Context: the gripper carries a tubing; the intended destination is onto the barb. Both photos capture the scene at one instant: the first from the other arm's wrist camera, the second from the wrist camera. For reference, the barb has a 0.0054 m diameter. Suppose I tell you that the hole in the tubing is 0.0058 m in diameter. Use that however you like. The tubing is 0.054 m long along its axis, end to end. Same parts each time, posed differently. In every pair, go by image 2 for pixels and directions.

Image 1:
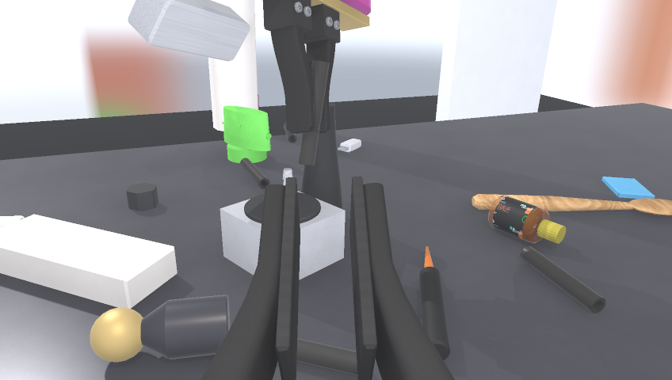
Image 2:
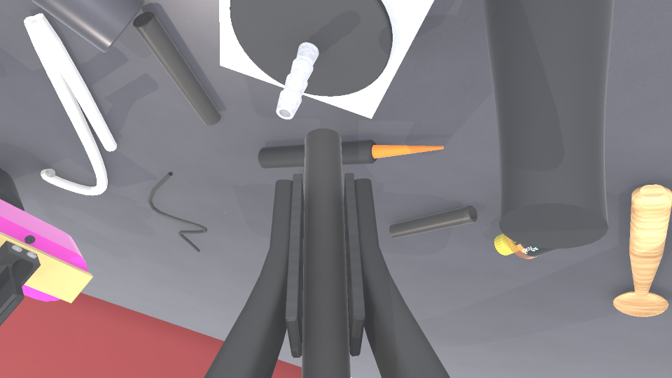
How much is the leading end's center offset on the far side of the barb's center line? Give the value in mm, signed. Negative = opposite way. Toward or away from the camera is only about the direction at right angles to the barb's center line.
2.6

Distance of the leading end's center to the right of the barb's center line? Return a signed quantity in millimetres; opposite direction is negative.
10.5
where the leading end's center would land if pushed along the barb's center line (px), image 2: (324, 134)

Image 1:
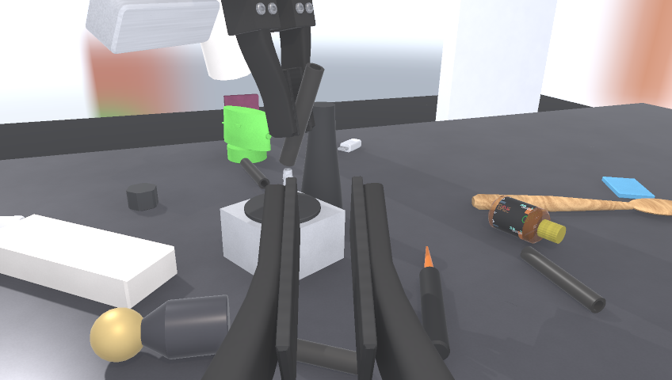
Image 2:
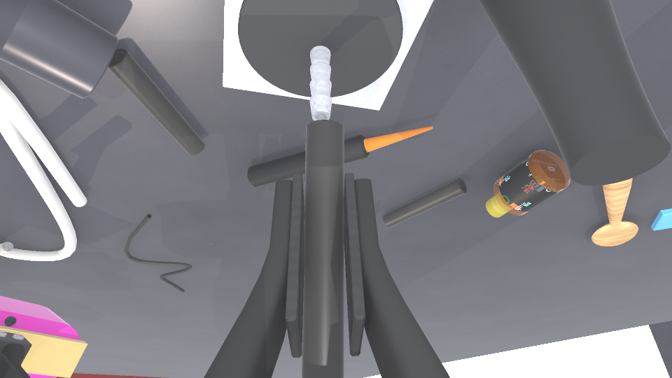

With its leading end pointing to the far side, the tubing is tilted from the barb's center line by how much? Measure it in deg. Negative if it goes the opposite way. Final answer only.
-20.2

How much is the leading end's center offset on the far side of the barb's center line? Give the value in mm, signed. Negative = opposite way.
-1.1

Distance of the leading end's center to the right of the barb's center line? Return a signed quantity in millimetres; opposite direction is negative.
0.9
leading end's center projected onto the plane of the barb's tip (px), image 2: (324, 113)

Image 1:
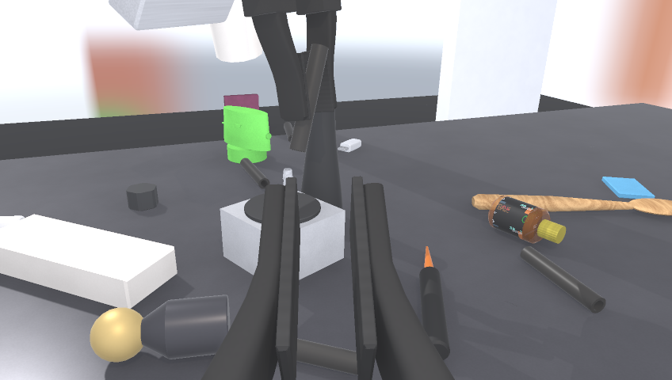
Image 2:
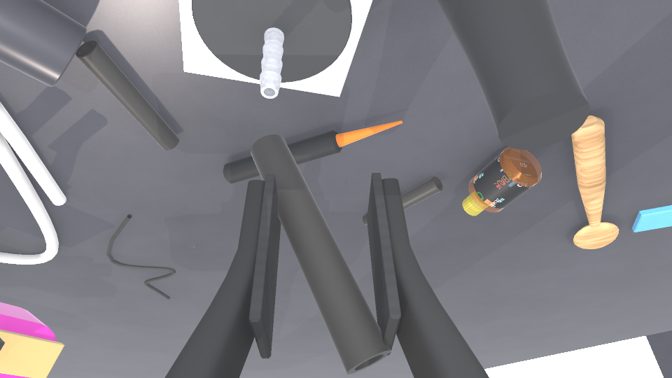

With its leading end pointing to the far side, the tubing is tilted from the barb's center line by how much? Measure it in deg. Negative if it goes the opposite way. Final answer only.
4.7

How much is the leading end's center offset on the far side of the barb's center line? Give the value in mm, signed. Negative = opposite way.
6.7

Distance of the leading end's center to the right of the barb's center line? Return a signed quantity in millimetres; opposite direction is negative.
0.7
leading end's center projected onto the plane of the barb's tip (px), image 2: (270, 112)

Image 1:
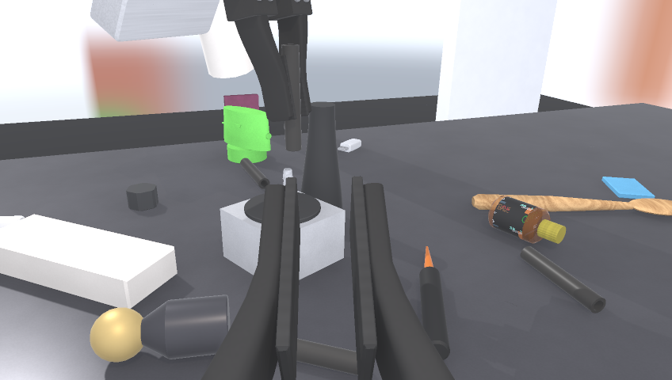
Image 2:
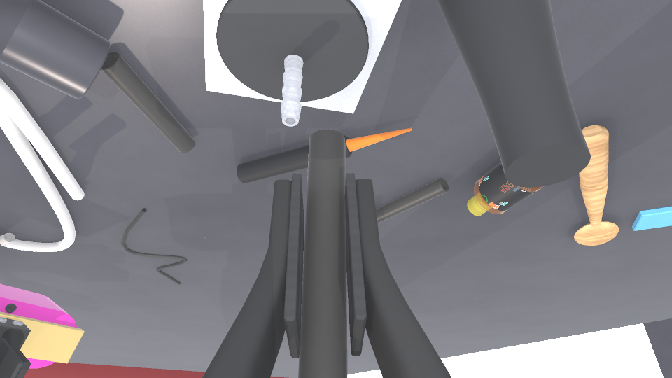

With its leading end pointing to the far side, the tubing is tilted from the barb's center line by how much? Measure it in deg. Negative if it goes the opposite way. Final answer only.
0.6

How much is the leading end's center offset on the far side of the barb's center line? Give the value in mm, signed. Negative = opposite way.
-3.5

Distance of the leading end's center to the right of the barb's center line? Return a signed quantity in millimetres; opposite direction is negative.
9.3
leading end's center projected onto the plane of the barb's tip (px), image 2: (327, 113)

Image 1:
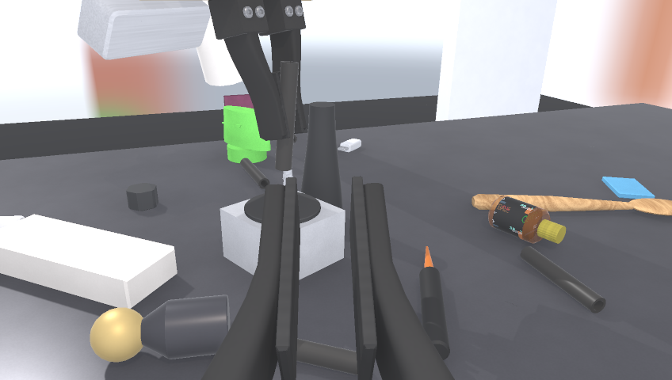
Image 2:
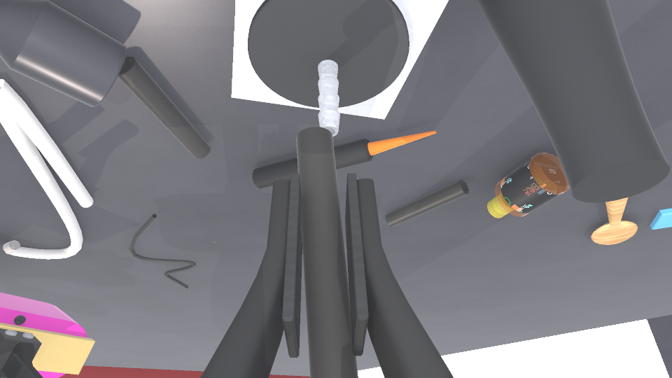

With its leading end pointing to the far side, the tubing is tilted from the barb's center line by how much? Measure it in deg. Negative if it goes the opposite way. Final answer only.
-2.7

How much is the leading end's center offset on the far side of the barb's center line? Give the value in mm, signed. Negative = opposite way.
-0.1

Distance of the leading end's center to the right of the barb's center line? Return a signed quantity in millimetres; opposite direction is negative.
-3.7
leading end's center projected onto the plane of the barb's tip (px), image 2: (314, 131)

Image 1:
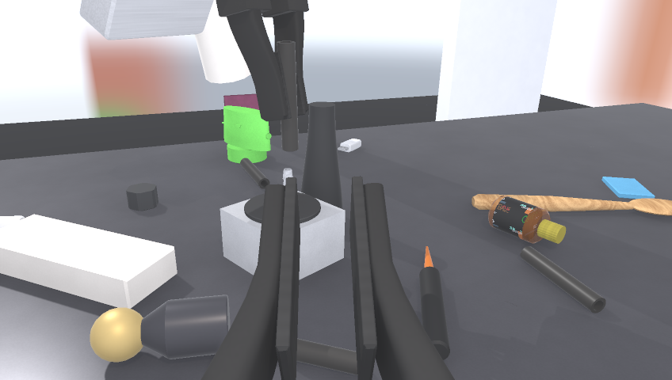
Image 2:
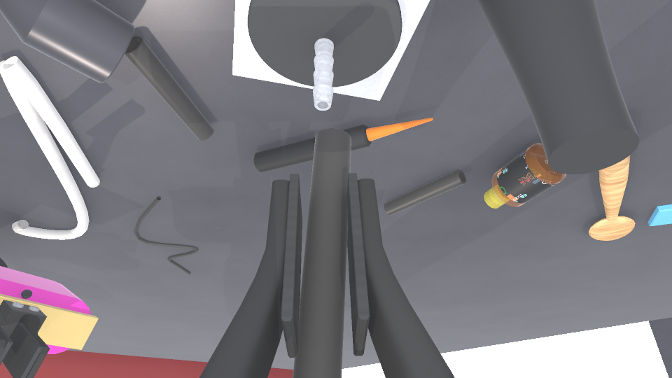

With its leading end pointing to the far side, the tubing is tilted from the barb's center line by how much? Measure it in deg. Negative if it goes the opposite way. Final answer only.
-0.3

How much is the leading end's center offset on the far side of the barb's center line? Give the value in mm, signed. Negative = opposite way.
-0.1

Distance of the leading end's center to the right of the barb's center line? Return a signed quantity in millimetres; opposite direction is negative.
2.8
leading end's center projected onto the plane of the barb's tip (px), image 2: (333, 105)
